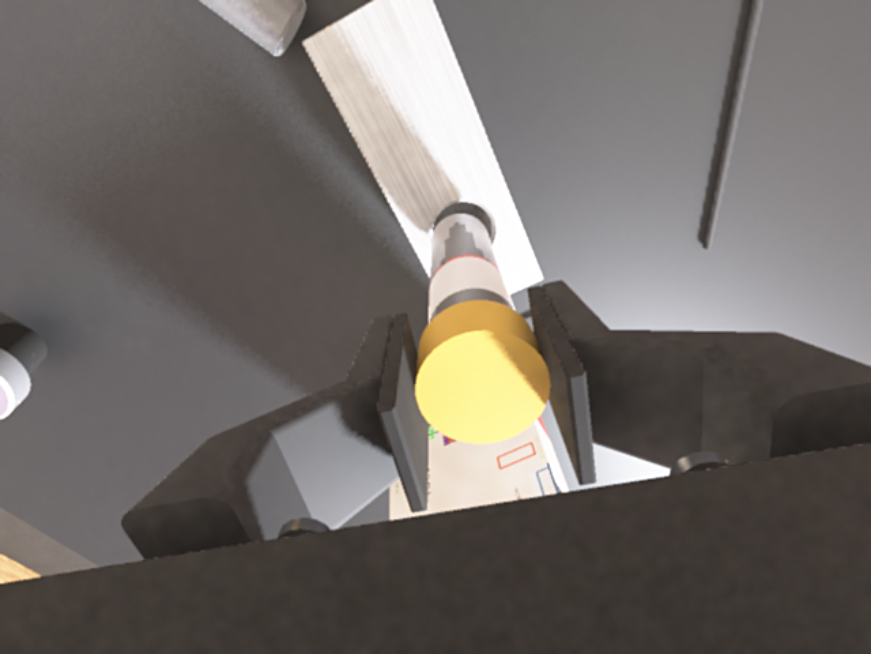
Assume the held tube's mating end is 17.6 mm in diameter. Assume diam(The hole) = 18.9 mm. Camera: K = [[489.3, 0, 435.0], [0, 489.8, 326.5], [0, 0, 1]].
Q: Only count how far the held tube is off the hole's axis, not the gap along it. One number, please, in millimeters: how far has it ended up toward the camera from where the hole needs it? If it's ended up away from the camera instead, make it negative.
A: -0.8 mm
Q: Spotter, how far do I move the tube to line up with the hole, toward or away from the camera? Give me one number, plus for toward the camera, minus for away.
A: +0.8 mm
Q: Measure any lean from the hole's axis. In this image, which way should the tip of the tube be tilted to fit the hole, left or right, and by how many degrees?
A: Left, 2.1 degrees
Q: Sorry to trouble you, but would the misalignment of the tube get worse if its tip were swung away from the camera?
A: Yes
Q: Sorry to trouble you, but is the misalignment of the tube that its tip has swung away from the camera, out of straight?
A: Yes
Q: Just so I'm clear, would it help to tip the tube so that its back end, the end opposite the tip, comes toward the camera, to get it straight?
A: No
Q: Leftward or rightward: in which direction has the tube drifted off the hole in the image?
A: Leftward
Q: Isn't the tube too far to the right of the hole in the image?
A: No
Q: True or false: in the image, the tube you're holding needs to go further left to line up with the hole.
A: False
